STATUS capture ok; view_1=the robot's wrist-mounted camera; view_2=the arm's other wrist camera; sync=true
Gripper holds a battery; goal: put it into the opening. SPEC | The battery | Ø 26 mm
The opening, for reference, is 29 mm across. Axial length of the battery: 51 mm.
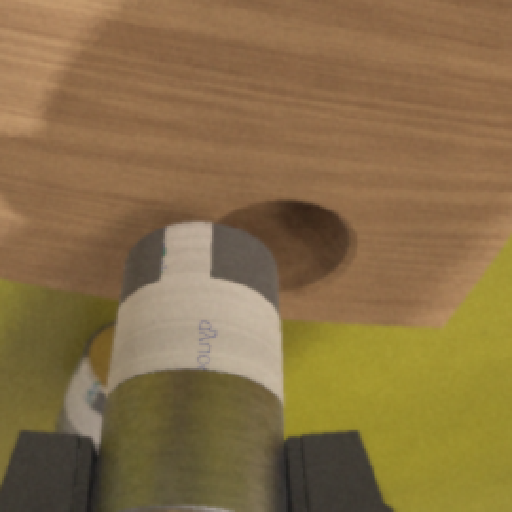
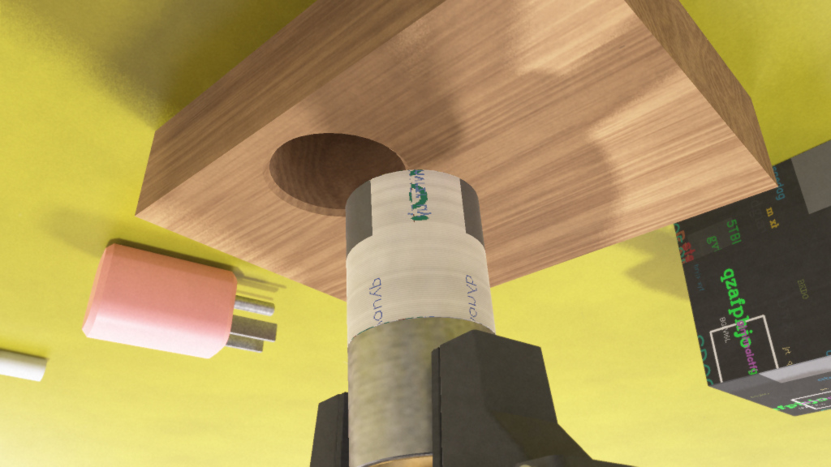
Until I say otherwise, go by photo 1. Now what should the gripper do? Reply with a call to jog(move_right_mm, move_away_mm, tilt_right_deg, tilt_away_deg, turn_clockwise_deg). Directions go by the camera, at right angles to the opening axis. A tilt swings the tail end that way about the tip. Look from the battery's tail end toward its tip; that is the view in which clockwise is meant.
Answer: jog(13.6, 10.4, 2, 3, 0)
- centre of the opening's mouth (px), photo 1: [275, 255]
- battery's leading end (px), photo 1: [200, 271]
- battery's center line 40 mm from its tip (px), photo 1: [190, 480]
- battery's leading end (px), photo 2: [412, 206]
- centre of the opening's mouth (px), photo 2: [338, 178]
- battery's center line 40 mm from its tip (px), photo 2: [426, 410]
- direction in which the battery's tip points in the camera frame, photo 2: [-0.06, -0.86, 0.50]
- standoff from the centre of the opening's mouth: 1.1 cm
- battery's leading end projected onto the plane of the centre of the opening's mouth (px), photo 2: [412, 160]
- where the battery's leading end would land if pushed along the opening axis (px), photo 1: [200, 225]
